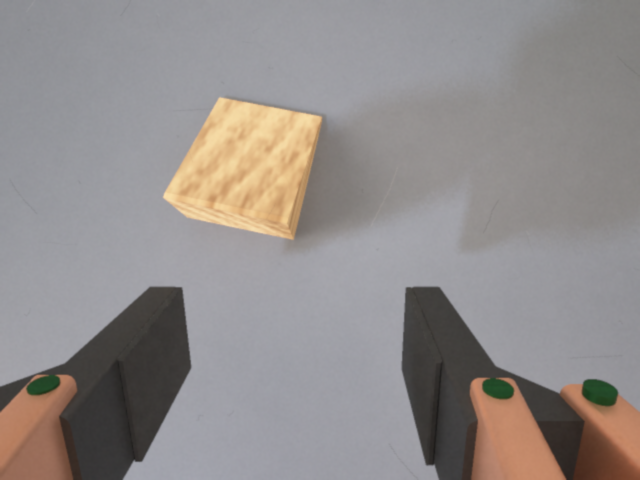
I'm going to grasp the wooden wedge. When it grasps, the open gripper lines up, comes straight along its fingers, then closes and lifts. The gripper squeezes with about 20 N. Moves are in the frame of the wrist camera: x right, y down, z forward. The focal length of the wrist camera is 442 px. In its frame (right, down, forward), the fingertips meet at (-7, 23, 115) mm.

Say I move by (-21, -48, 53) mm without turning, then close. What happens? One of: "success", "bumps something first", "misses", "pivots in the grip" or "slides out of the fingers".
success

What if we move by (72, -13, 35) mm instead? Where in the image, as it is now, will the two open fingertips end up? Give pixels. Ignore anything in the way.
(430, 269) and (597, 269)
